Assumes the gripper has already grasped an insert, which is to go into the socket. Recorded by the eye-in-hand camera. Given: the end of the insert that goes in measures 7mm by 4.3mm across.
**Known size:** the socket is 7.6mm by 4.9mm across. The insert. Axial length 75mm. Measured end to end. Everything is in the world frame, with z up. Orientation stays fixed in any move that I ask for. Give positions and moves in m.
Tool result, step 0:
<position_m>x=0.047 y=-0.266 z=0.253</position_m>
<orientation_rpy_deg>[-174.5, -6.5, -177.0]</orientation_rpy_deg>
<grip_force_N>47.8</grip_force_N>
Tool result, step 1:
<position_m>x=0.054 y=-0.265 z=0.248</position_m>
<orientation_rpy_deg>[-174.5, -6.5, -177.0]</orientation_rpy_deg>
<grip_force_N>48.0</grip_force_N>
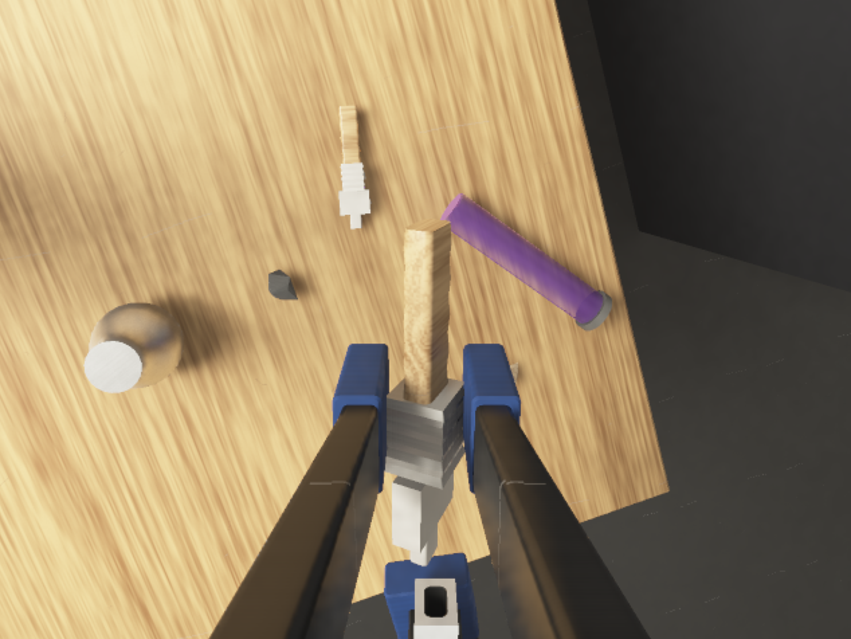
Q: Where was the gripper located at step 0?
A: x=0.047 y=-0.266 z=0.253
